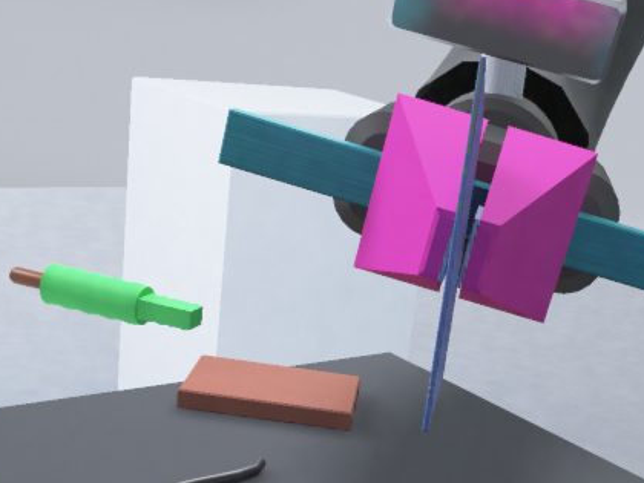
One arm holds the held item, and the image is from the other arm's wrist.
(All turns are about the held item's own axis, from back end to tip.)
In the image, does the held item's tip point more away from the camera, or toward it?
Toward

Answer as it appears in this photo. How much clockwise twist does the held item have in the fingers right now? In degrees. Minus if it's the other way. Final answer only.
-7

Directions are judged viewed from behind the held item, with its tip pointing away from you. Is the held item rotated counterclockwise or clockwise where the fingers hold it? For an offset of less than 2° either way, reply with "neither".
Clockwise
